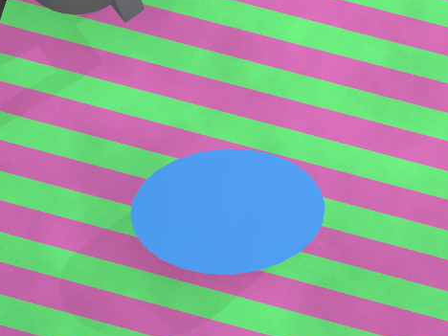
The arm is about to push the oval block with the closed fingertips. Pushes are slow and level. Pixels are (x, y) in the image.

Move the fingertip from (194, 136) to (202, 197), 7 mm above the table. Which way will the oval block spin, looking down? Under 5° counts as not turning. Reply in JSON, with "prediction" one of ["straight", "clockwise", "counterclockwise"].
{"prediction": "counterclockwise"}
